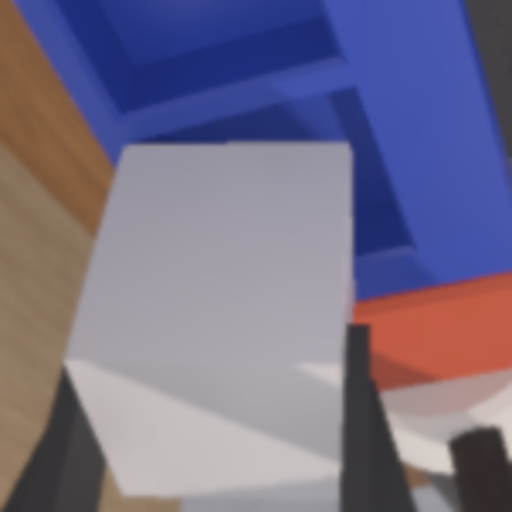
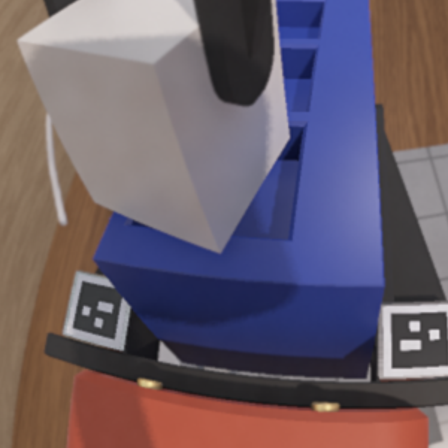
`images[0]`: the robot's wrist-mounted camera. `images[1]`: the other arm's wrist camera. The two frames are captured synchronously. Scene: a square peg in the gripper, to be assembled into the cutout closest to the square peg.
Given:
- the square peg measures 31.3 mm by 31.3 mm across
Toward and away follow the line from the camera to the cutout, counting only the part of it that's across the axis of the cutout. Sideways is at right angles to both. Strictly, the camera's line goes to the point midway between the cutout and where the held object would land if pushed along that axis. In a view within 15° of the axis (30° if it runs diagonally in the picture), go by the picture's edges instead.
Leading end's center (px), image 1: (246,224)
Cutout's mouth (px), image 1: (278,199)
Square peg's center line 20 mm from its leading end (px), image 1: (231,329)
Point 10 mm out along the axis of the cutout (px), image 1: (274,248)
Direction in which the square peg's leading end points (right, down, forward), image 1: [0.00, -0.76, 0.65]
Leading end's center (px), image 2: (191,170)
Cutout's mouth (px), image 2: (221,169)
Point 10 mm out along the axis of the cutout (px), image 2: (212,133)
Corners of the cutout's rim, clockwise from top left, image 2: (176,119), (303,123), (287,236), (129,222)
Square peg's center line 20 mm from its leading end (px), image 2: (166,90)
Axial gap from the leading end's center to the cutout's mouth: 1 mm
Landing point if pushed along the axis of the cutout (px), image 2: (193,175)
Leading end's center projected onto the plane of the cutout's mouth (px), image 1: (246,217)

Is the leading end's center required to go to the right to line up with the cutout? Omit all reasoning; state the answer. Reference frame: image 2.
Yes

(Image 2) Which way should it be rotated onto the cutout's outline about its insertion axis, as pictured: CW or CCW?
CCW

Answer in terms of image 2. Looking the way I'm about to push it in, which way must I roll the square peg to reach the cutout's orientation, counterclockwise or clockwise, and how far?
Counterclockwise, 16°.

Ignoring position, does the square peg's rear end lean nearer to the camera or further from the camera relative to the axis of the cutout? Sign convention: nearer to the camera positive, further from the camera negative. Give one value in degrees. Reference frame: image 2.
-1
